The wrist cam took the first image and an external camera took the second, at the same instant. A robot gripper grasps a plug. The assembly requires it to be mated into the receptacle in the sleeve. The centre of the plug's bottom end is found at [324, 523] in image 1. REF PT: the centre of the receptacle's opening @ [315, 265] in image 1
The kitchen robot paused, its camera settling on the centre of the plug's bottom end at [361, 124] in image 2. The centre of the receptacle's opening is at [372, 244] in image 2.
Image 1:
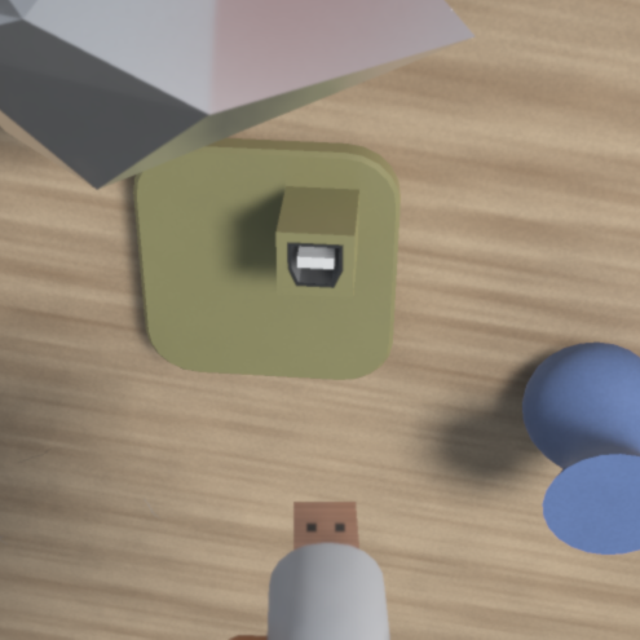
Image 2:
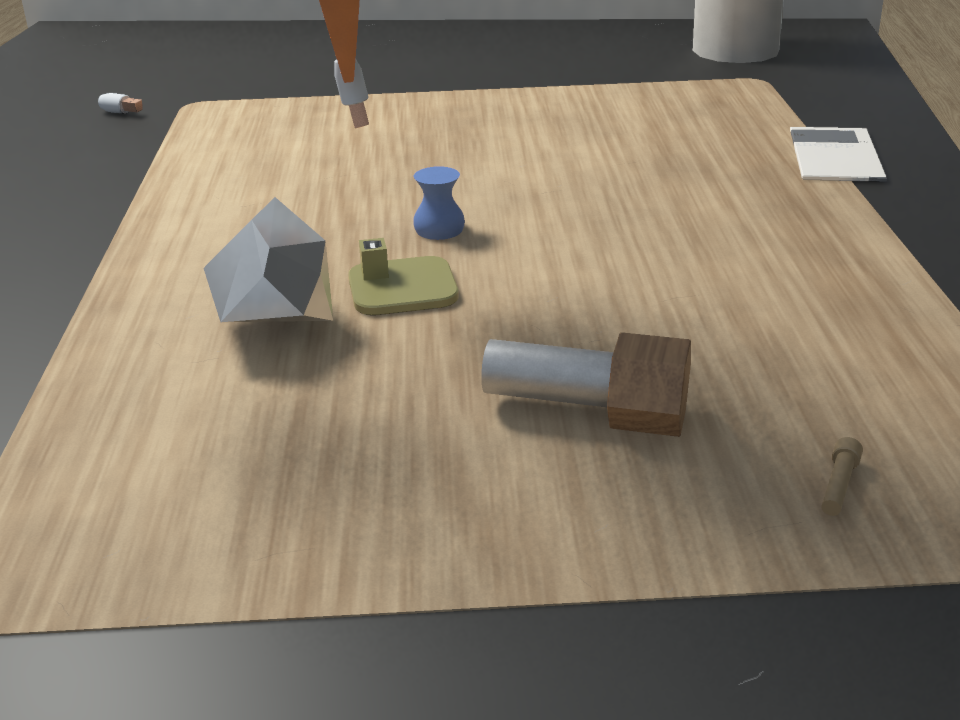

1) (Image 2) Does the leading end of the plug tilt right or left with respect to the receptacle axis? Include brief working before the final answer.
Leading end at [361, 124]
20 mm back along its center line: [351, 84]
If it were straight, that would be at [358, 84]
The difference has a component of 7.0 px left
At about 2.1 px/mm, that's 7.0 / 2.1 = 3.3 mm
Its back end leans asin(3.3 / 20) = 9° that way, so its leading end points right
Final answer: Right
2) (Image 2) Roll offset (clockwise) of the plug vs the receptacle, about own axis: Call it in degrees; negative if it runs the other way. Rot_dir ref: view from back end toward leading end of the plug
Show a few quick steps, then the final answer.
Across its leading end, its midline runs from [354, 126] to [368, 123]
Matched to the receptacle, that would run from [354, 126] to [368, 123]
So it's rolled about 0°
Final answer: 0
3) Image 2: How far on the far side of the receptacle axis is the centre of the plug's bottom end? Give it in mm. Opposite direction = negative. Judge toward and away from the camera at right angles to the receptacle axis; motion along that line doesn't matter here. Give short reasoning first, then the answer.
Image 2: leading end at [361, 124], receptacle at [372, 244]
Image 1: leading end at [324, 523], receptacle at [315, 265]
Let g be the gap along the axis, d the offset away from image 2's camera, and s the offset to the right in image 2
s ≈ -0.5 mm
In image 2 it looks 58.1 mm out along the axis: 0.9 g + 0.43 d = 58.1
In image 1 it looks 6.2 mm across the axis (right is positive): 1.0 d + 0.04 s = 6.2
Solving: g = 61.6 mm, d = 6.2 mm
Final answer: +6.2
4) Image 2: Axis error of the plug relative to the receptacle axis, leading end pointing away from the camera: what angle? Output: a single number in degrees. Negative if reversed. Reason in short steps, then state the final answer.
Leading end at [361, 124]
20 mm back along its center line: [351, 84]
If it were straight, that would be at [358, 84]
The difference has a component of 1.1 px away from the camera
At about 0.65 px/mm, that's 1.1 / 0.65 = 1.7 mm
Its back end leans asin(1.7 / 20) = 5° that way, so its leading end points towards the camera
Final answer: -5
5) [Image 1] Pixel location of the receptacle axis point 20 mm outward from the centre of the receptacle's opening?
[305, 333]
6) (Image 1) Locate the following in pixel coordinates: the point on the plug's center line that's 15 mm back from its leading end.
[327, 601]
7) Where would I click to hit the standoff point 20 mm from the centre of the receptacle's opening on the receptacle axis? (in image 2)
[369, 208]
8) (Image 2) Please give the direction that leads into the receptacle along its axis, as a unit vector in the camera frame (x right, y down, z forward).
[0.03, 0.86, 0.52]
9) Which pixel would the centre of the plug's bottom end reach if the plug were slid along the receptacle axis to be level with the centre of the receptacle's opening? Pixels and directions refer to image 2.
[371, 239]
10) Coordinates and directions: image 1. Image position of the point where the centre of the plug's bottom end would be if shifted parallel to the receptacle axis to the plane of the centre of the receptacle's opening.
[350, 266]
